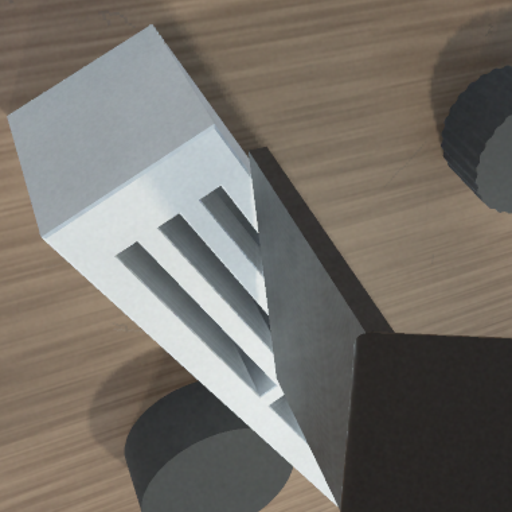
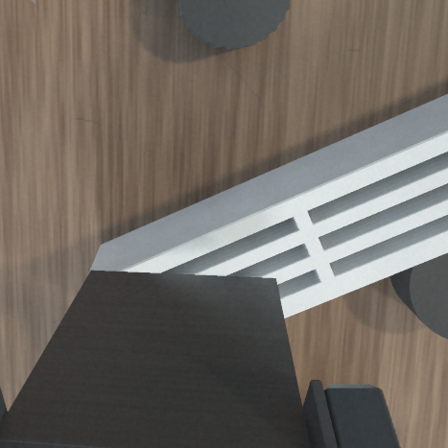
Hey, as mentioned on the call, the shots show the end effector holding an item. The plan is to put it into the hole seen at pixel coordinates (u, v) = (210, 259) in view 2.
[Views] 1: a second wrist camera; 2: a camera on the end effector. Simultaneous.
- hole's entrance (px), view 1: [279, 278]
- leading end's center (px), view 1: [271, 272]
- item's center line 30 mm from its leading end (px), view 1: [326, 370]
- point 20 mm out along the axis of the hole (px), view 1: [316, 341]
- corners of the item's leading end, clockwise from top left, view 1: [247, 149], [266, 145], [291, 373], [276, 378]
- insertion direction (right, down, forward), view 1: [-0.47, -0.56, 0.68]
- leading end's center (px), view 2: [181, 279]
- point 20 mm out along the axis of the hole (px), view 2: [215, 283]
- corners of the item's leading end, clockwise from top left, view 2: [91, 269], [276, 277], [275, 288], [91, 280]
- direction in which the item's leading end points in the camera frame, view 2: [0.12, -0.24, 0.96]
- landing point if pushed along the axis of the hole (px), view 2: [181, 270]
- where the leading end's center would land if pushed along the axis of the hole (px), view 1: [259, 250]
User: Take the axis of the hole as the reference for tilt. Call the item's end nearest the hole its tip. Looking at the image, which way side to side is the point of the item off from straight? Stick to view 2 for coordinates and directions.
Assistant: Right
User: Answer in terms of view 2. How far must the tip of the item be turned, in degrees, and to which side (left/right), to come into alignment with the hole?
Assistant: 5 degrees, left
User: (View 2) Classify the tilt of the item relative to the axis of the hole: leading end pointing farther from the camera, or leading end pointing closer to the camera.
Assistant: closer
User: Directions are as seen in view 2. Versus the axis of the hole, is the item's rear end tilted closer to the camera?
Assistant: no
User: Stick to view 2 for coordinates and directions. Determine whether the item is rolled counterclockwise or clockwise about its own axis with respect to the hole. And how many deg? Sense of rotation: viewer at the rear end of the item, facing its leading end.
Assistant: clockwise, 25°
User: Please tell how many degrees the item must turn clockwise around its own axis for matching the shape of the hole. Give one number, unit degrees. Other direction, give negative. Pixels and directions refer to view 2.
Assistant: -25
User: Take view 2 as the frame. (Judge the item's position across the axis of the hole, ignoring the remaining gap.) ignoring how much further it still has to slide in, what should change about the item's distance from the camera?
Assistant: make it closer
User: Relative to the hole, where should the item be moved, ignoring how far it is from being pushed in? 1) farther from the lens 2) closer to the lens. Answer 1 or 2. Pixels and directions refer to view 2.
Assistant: 2
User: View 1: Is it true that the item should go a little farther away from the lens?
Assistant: Yes
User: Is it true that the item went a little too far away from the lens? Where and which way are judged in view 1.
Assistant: No
